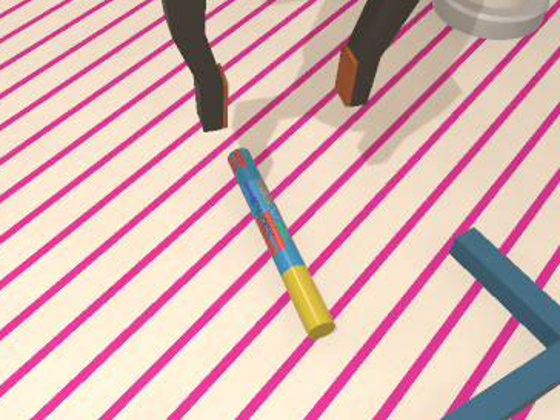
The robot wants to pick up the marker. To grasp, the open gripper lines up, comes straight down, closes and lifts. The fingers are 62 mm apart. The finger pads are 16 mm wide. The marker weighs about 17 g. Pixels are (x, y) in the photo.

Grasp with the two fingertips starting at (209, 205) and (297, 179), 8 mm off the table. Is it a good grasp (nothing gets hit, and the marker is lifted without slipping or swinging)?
Yes
